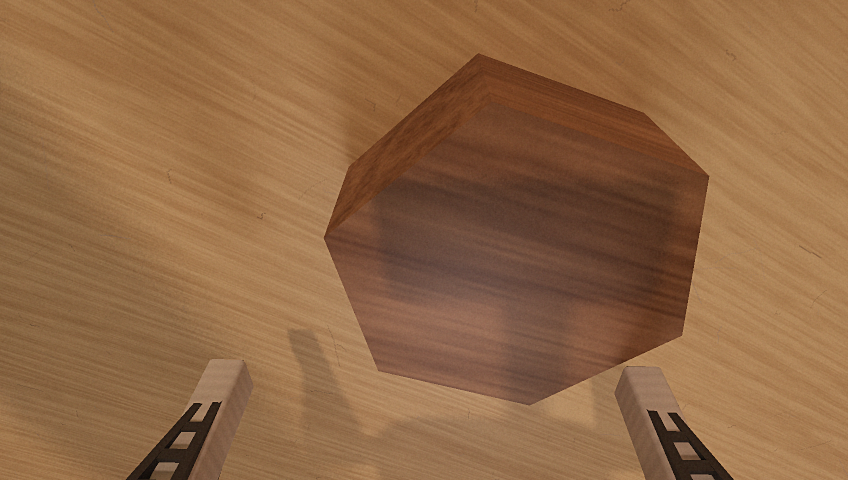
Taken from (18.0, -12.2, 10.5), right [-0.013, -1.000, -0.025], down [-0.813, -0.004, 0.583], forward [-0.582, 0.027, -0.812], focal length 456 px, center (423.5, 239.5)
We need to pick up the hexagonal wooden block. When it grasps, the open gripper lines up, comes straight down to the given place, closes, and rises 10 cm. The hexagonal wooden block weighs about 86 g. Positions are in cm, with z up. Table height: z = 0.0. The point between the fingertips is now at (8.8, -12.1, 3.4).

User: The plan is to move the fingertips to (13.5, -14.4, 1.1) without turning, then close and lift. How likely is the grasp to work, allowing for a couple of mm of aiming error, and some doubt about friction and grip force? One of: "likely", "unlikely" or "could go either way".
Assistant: could go either way
